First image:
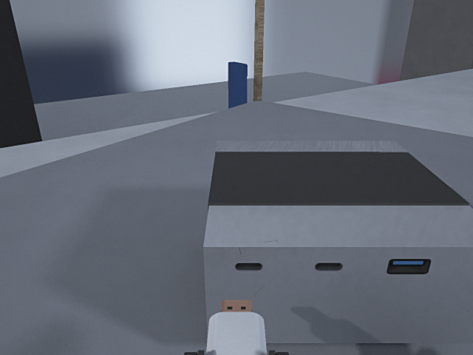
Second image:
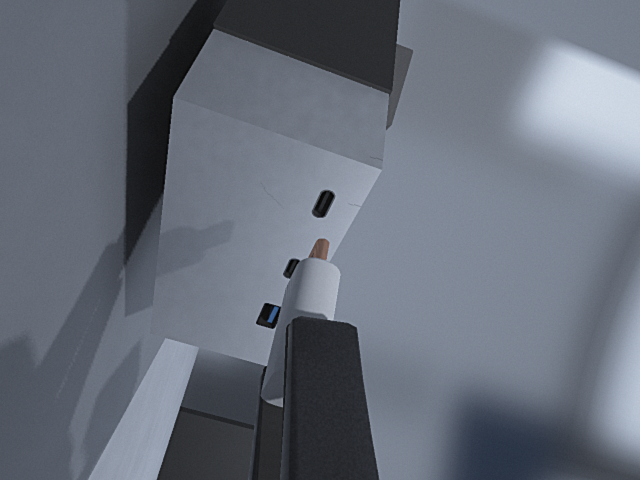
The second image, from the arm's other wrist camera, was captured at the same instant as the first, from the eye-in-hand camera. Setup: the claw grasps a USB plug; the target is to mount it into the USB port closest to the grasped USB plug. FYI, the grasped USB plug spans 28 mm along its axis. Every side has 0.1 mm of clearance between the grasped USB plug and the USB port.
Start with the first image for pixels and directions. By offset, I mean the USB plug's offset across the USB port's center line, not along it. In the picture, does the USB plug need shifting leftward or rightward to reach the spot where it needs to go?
It needs shifting rightward.
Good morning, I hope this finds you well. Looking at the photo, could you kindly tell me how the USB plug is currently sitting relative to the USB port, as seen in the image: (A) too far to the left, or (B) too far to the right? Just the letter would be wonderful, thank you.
A
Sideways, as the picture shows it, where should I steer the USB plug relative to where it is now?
Further right
